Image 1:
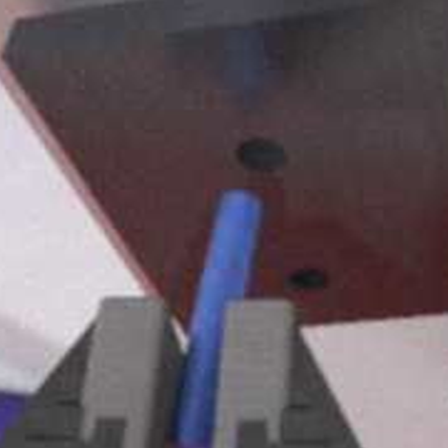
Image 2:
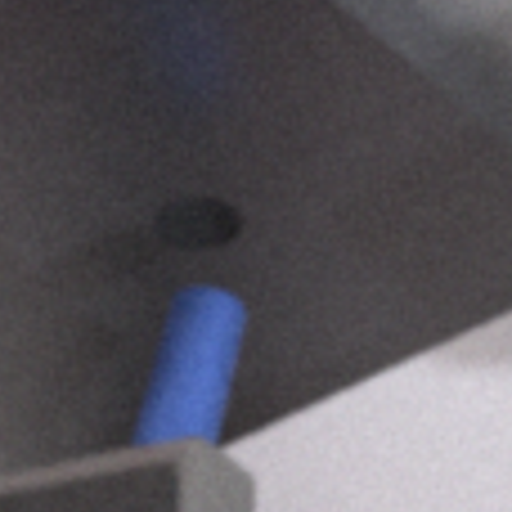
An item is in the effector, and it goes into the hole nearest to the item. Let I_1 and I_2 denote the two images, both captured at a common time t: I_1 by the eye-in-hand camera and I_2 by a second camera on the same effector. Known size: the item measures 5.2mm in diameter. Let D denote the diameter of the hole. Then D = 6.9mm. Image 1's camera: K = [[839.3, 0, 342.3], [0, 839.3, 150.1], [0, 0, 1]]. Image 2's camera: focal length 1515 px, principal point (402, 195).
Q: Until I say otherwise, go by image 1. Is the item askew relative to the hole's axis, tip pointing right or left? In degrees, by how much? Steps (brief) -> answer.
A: Tip at (242, 202)
20 mm back along its center line: (206, 361)
If it were straight, that would be at (226, 349)
The difference has a component of 19.6 px left
At about 9.19 px/mm, that's 19.6 / 9.19 = 2.1 mm
Its back end leans asin(2.1 / 20) = 6° that way, so its tip points right
So: 6 deg right

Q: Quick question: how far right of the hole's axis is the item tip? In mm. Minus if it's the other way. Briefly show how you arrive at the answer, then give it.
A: Tip at (242, 202), hole at (261, 155)
Gap along the axis ≈ 9.1 mm
Pushed straight in, it lands at (247, 146)
Its miss has a component of 14.3 px left
Scale that way ≈ 7.65 px/mm
Offset = 14.3 / 7.65 = 1.9 mm
So: -1.9

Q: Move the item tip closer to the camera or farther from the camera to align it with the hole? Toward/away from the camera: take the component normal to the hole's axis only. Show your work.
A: Image 1: tip at (242, 202), hole at (261, 155)
Image 2: tip at (208, 309), hole at (197, 224)
Let g be the gap along the axis, d the offset away from image 1's camera, and s the offset to the right in image 1
s ≈ -1.9 mm
In image 1 it looks 5.9 mm out along the axis: 0.76 g + 0.65 d + 0.01 s = 5.9
In image 2 it looks 0.7 mm across the axis (right is positive): -0.91 d + 0.41 s = 0.7
Solving: g = 9.2 mm, d = -1.6 mm
So: Farther

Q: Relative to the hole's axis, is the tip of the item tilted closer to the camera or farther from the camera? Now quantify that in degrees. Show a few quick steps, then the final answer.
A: If it were straight, the item would be seen about 53° from end-on
It's seen about 65° from end-on
Its back end leans 65 - 53 = 12° farther from the camera, so its tip points closer to the camera
So: 12 deg closer
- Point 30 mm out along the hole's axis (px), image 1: (242, 364)
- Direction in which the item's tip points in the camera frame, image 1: [0.14, -0.86, 0.50]
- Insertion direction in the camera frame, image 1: [0.00, -0.75, 0.66]
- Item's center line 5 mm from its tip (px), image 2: (193, 369)
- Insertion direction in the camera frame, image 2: [-0.10, -0.79, 0.60]
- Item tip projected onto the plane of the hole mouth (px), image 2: (206, 205)
